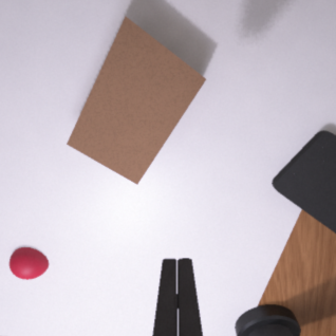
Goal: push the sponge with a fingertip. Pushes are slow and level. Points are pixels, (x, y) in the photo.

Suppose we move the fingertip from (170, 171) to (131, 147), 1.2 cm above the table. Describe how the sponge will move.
It slides, and turns clockwise by about 20° (seen from above).
